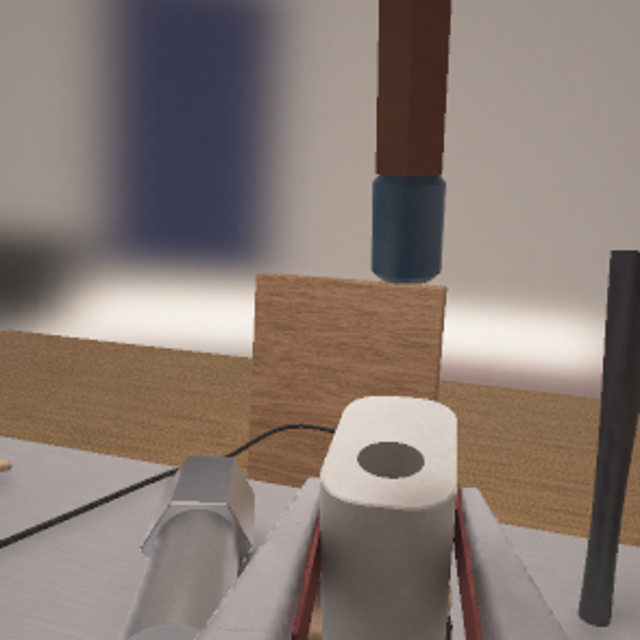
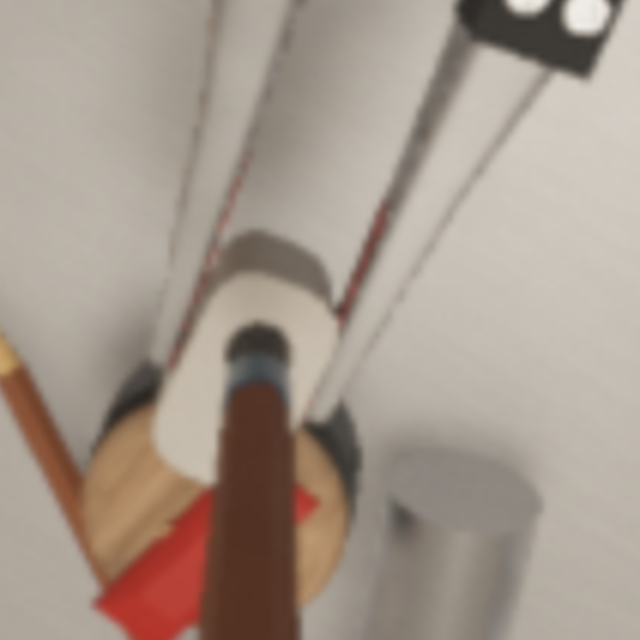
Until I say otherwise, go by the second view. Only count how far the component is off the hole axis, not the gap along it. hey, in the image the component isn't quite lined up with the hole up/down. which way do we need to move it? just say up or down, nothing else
down
